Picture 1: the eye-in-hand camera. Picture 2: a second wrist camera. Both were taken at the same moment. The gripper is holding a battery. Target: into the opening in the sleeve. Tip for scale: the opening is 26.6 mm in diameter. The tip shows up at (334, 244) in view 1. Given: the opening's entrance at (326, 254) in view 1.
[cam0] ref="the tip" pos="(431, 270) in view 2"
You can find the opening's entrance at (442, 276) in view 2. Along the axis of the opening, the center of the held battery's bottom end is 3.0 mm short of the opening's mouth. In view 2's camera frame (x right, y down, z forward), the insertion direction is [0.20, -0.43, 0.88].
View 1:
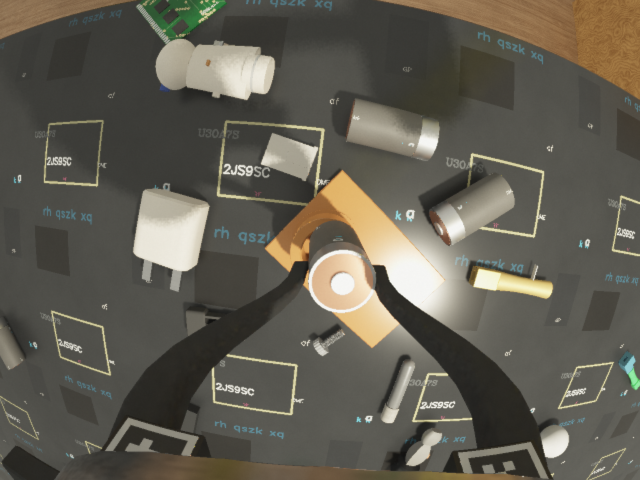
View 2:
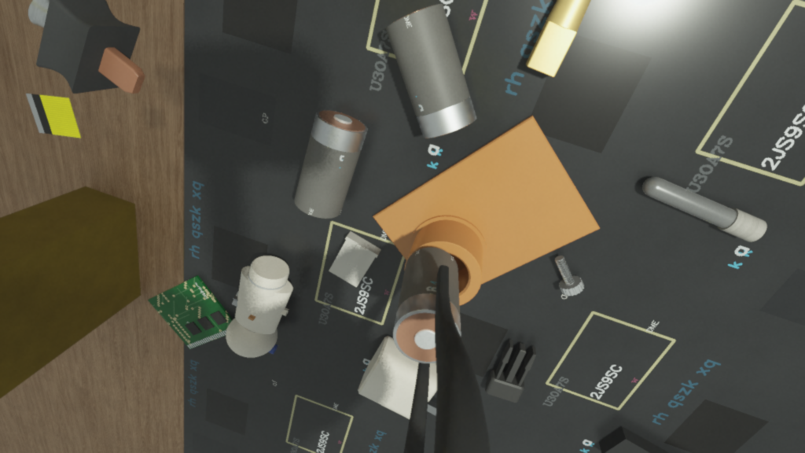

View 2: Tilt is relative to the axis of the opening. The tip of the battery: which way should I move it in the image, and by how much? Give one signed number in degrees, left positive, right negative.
-6°

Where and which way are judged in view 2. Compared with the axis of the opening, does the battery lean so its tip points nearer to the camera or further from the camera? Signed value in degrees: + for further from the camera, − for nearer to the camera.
2

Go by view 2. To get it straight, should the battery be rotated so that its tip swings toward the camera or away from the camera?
Toward the camera

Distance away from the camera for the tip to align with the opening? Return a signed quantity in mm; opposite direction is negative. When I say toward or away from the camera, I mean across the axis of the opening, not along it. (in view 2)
3.9

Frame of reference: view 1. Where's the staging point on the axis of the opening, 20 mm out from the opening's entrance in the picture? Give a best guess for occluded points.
(326, 263)

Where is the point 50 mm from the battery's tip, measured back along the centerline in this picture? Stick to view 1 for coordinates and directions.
(342, 282)

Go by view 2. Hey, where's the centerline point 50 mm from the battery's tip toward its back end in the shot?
(426, 338)

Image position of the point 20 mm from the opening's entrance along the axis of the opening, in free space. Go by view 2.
(437, 299)

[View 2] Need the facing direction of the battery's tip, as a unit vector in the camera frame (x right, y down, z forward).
[0.10, -0.42, 0.90]

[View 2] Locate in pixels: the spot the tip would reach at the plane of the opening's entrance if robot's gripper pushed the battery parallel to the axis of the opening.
(432, 267)

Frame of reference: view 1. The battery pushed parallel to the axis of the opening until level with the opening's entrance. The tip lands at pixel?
(333, 243)
